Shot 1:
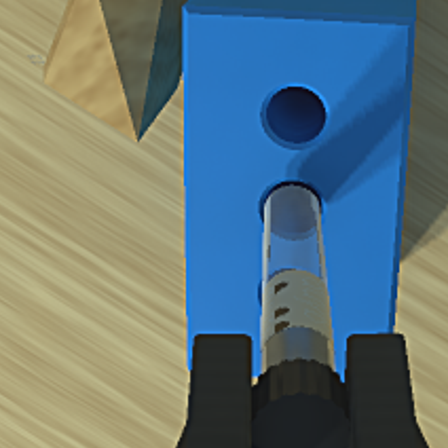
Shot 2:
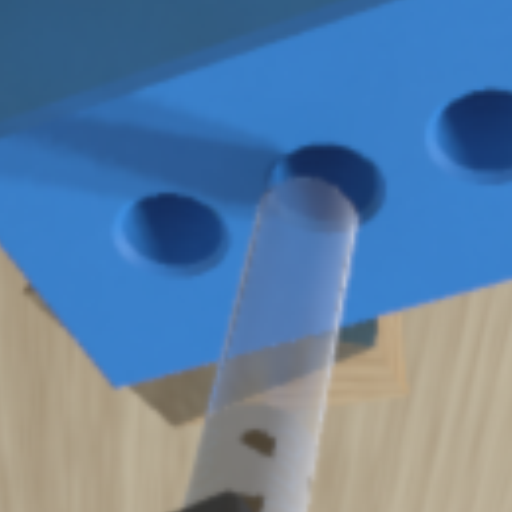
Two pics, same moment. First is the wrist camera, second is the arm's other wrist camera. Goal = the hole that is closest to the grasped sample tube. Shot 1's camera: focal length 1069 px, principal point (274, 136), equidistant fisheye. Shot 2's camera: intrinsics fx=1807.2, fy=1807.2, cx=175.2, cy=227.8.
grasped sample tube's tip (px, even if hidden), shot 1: (292, 209)
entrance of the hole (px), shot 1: (292, 209)
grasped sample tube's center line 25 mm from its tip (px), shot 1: (294, 266)
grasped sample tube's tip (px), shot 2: (307, 214)
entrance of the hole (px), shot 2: (324, 188)
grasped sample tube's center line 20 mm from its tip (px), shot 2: (283, 330)
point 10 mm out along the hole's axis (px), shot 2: (319, 251)
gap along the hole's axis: 0.37 cm
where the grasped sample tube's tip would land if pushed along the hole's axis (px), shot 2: (309, 191)
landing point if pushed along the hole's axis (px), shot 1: (294, 201)
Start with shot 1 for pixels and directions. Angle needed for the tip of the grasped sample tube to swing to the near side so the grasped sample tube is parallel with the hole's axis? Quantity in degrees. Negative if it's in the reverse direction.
2
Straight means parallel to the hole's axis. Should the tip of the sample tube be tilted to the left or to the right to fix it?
The tip should be tilted to the right.
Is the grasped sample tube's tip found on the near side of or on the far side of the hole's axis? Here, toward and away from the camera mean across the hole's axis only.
near side
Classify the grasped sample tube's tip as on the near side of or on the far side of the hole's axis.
near side
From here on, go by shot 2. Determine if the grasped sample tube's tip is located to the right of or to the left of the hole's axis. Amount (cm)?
0.16 cm left
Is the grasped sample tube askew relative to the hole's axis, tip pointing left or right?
right
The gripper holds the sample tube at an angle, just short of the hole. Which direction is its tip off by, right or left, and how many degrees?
Right, 4 degrees
